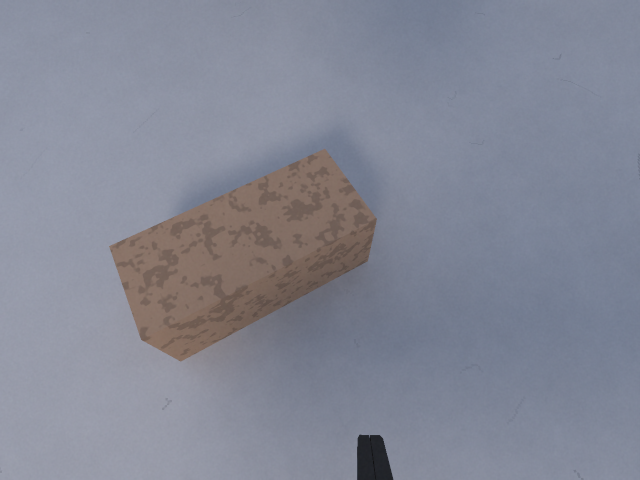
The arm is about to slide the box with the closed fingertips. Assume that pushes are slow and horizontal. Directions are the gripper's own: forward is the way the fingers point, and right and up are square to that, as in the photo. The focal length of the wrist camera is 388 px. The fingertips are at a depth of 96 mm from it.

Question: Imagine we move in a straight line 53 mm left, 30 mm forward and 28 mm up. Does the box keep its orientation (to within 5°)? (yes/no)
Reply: no

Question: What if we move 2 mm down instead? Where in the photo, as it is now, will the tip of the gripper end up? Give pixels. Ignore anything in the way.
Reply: (368, 445)

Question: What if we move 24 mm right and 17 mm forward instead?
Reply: (447, 392)
